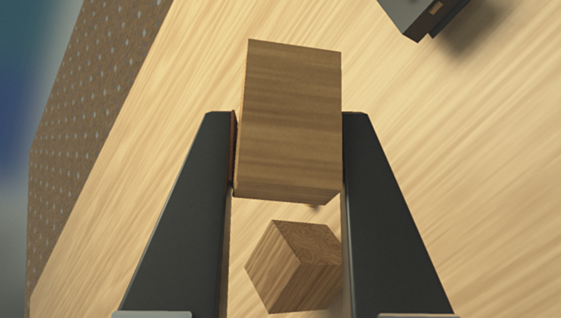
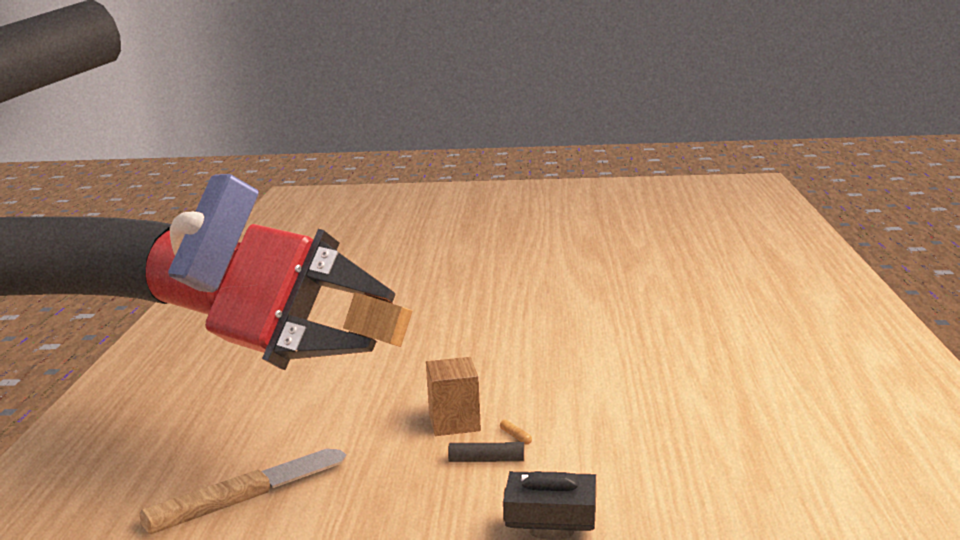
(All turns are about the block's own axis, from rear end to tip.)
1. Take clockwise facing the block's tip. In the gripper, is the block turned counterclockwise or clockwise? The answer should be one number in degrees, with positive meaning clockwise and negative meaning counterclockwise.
-11
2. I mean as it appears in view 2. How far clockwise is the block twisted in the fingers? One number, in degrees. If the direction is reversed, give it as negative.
-11
